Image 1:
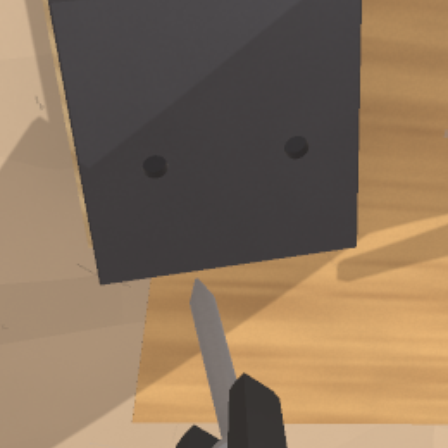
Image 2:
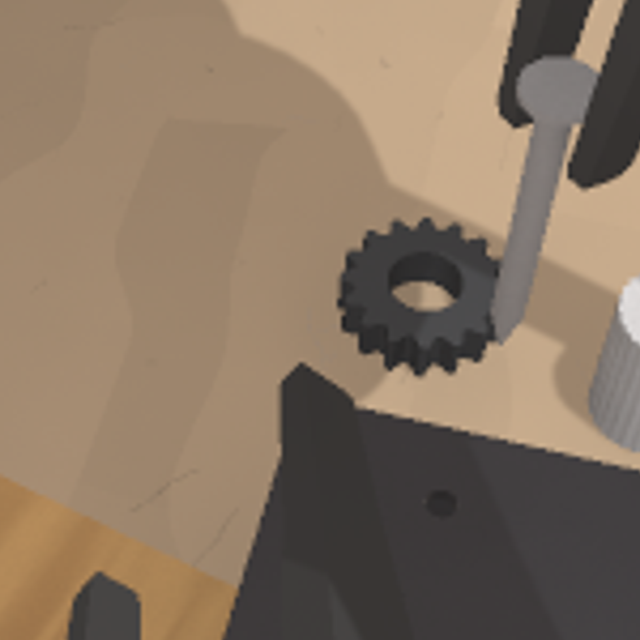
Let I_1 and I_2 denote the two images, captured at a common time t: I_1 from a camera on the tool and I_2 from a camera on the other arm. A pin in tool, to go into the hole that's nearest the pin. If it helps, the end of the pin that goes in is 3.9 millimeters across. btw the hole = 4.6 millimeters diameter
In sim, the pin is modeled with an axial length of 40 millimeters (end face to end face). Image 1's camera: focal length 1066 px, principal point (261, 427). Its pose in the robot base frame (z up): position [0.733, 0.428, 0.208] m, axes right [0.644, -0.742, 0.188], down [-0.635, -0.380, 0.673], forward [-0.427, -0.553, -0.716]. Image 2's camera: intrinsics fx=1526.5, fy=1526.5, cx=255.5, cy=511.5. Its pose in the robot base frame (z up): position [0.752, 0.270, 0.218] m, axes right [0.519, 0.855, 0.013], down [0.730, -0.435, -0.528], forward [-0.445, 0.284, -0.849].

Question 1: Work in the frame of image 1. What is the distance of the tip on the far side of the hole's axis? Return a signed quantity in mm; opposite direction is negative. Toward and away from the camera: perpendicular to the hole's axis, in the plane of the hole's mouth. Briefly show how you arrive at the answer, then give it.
Image 1: tip at (196, 279), hole at (155, 167)
Image 2: tip at (500, 343), hole at (441, 503)
Let g be the gap along the axis, d the offset away from image 1's camera, and s the offset to the right in image 1
s ≈ 2.3 mm
In image 1 it looks 17.5 mm out along the axis: 0.49 g + 0.87 d - 0.01 s = 17.5
In image 2 it looks 20.0 mm out along the axis: 0.54 g - 0.07 d - 0.84 s = 20.0
Solving: g = 40.3 mm, d = -2.5 mm
=> -2.5
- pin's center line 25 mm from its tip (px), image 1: (223, 385)
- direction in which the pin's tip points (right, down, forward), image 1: [-0.19, -0.67, 0.72]
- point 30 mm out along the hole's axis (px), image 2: (469, 375)
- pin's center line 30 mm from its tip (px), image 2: (544, 160)
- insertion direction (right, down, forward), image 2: [-0.01, 0.53, 0.85]
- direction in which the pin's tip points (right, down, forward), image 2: [-0.01, 0.53, 0.85]
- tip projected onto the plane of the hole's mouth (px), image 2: (458, 519)
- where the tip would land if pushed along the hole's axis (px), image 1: (164, 151)
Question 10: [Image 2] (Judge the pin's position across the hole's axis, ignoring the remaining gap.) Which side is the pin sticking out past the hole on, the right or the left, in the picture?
right
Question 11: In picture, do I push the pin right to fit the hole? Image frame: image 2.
No
